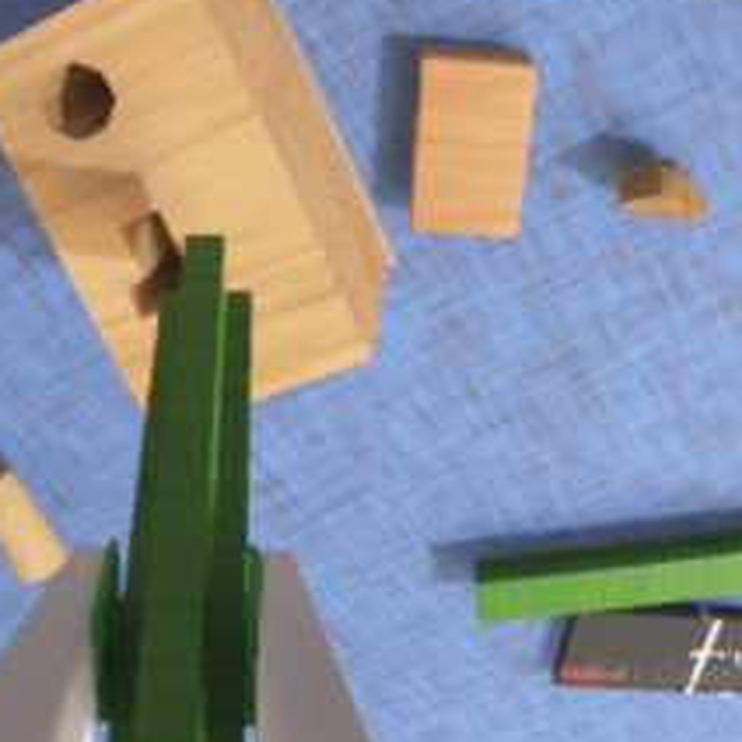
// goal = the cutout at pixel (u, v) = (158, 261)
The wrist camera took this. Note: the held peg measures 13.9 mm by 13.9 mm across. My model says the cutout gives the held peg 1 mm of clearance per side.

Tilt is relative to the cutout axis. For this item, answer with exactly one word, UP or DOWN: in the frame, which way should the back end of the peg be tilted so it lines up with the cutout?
UP

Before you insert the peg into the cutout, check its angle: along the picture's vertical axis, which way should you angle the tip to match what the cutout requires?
Down

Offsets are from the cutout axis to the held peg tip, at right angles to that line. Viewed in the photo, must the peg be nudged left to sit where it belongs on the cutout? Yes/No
Yes

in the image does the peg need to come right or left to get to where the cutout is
left

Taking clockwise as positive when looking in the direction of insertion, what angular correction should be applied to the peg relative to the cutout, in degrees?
-26°

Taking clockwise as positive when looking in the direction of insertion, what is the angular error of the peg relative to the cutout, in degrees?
26°

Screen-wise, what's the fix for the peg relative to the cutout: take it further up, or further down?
Take it further down on the screen.

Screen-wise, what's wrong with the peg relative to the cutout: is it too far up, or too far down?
It's too far up on the screen.

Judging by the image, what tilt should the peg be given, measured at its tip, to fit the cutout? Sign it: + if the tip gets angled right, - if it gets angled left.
9°

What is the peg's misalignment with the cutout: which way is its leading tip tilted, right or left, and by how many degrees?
Left, 9 degrees
